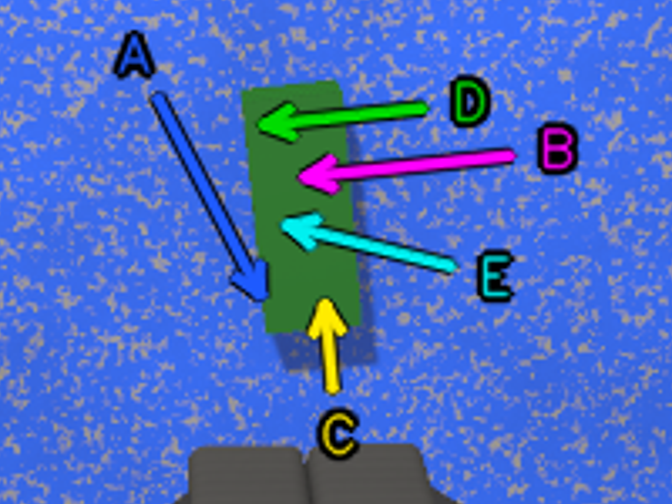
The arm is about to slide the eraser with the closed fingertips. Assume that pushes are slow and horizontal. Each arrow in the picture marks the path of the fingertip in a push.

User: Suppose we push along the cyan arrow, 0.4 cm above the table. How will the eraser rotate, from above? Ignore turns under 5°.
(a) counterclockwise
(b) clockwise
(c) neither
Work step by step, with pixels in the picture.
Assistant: The push goes from [450, 266] to [287, 225].
In the picture, it goes mostly left.
The center of mass is at [301, 207].
The push's line passes below the center of mass.
Pushing left, below the center of mass, turns it clockwise.
Answer: b
